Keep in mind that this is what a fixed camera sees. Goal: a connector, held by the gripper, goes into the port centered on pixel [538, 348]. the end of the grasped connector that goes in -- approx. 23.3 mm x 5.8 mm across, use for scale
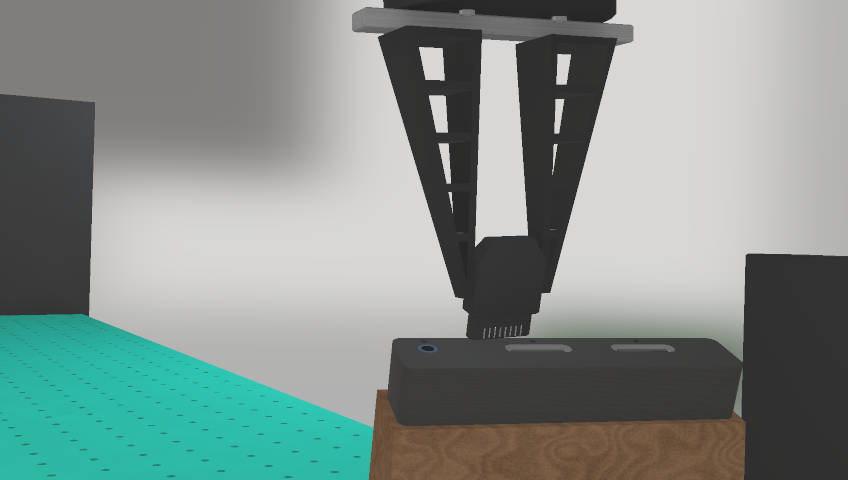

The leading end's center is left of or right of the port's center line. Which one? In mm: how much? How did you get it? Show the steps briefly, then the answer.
Leading end at [497, 334], port at [538, 348]
Gap along the axis ≈ 3.5 mm
Pushed straight in, it lands at [496, 344]
Its miss has a component of 42.1 px left
Scale that way ≈ 2.97 px/mm
Offset = 42.1 / 2.97 = 14.2 mm
Answer: left, 14.2 mm
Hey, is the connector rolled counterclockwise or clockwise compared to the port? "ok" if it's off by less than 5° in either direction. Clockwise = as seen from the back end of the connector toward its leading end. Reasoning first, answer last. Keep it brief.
Across its leading end, its midline runs from [467, 337] to [527, 332]
Matched to the port, that would run from [464, 334] to [530, 335]
So it's rolled about 11° counterclockwise
Answer: counterclockwise
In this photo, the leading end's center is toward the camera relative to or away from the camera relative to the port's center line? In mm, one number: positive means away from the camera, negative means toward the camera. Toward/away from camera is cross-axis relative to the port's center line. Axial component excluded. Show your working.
Leading end at [497, 334], port at [538, 348]
Gap along the axis ≈ 3.5 mm
Pushed straight in, it lands at [496, 344]
Its miss has a component of 2.3 px toward the camera
Scale that way ≈ 1.15 px/mm
Offset = 2.3 / 1.15 = 2.0 mm
Answer: -2.0
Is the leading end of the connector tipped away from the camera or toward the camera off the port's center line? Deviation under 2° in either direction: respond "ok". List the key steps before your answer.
Leading end at [497, 334]
30 mm back along its center line: [508, 250]
If it were straight, that would be at [508, 250]
The difference has a component of 0.4 px away from the camera
At about 0.92 px/mm, that's 0.4 / 0.92 = 0.4 mm
Its back end leans asin(0.4 / 30) = 1° that way, so its leading end points toward the camera
Answer: ok
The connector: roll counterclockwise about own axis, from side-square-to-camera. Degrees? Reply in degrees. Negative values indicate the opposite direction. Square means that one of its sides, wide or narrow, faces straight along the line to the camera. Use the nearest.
31
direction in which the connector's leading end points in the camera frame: [-0.10, 0.96, 0.27]
